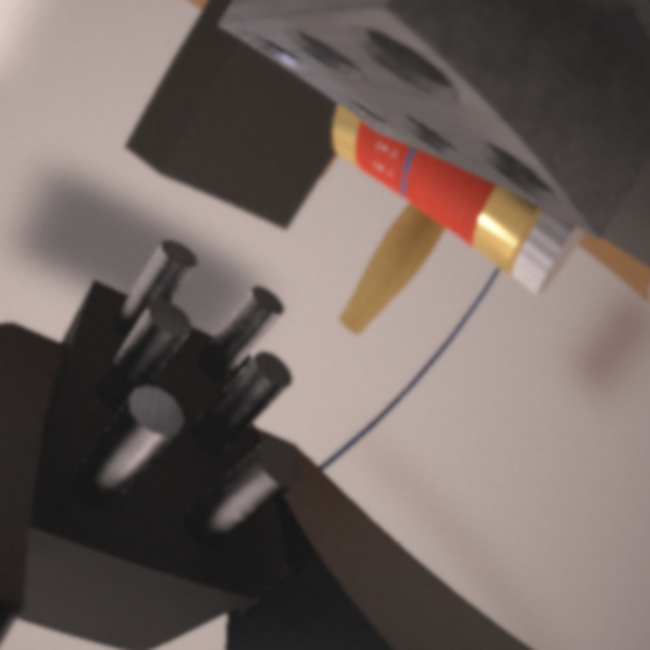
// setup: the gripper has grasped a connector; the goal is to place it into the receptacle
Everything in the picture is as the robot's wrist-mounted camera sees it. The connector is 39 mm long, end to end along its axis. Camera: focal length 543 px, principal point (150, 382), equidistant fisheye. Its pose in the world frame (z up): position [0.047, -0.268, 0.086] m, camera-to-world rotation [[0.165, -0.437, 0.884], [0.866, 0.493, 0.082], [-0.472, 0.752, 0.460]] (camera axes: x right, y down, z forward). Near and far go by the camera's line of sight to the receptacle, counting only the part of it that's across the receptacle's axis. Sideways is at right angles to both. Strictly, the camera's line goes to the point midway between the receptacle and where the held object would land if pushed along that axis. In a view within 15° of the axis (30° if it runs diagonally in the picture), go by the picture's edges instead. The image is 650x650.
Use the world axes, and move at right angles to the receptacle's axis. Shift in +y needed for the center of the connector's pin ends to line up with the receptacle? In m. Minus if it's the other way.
-0.0009
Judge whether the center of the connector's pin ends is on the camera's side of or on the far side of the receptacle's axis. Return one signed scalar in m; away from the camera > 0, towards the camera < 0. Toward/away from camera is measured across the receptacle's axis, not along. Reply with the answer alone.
+0.0030
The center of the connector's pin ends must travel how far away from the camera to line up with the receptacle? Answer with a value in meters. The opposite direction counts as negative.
-0.0030
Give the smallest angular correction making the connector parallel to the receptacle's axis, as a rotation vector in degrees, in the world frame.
[-2, -14, 0]
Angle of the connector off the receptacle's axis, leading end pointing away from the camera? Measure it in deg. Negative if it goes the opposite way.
-13.7
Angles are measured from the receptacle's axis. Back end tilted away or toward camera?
away
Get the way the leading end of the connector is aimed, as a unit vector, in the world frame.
[-0.25, 0.04, -0.97]
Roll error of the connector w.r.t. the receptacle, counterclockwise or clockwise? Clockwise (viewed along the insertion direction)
Counterclockwise
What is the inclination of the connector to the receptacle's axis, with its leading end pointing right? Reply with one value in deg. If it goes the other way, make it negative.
+4.5
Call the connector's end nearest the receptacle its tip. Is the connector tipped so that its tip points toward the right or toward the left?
Its tip points toward the right.
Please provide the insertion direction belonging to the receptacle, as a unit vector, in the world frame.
[0.00, 0.00, -1.00]
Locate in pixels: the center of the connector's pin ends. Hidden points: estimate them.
(224, 343)
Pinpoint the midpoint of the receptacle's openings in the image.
(380, 96)
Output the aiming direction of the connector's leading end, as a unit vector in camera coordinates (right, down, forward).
[0.45, -0.60, -0.66]
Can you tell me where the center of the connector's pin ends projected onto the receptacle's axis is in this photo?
(215, 350)
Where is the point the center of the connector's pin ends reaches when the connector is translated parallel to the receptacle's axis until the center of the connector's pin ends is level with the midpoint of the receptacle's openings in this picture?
(380, 104)
